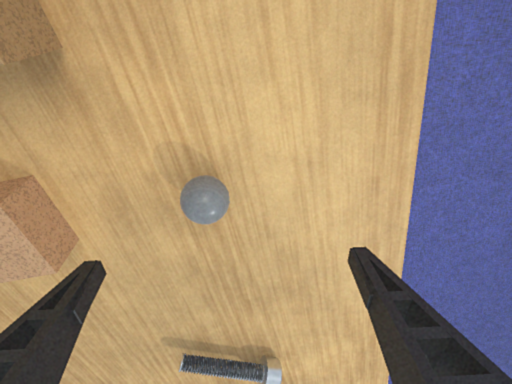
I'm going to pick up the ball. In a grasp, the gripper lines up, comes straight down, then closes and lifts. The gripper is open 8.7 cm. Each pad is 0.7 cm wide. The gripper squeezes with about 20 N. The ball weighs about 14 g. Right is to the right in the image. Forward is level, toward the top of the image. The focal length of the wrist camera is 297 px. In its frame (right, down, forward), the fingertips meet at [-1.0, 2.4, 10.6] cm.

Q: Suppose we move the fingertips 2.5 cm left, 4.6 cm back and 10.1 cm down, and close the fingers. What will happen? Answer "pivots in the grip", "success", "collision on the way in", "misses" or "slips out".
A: success

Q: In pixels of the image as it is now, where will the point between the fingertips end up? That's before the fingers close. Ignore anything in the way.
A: [202, 202]

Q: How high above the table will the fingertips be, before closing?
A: 2.1 cm

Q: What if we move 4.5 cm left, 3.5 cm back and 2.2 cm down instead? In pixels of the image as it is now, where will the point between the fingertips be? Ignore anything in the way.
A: [138, 280]

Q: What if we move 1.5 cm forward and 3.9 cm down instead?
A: [229, 170]

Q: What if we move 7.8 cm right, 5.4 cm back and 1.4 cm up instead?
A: [414, 368]

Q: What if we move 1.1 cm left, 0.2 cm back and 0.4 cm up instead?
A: [194, 273]
